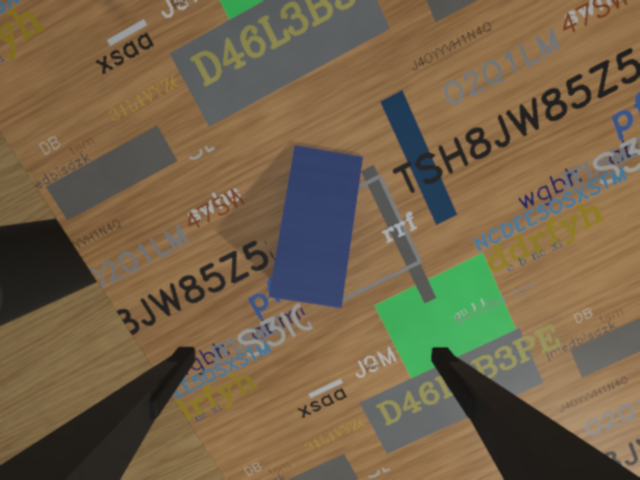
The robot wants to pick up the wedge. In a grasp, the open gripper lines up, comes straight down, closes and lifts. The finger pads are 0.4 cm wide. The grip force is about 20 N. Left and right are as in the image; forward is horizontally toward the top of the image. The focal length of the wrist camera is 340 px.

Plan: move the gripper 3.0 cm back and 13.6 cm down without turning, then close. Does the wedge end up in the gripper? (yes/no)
no

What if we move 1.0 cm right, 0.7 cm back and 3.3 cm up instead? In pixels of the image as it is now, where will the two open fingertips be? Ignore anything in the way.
(193, 422) and (492, 421)

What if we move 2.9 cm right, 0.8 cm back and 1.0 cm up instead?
(262, 385) and (510, 385)

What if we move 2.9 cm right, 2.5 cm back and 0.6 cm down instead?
(267, 397) and (485, 397)

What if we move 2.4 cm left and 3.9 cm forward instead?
(129, 265) and (376, 266)
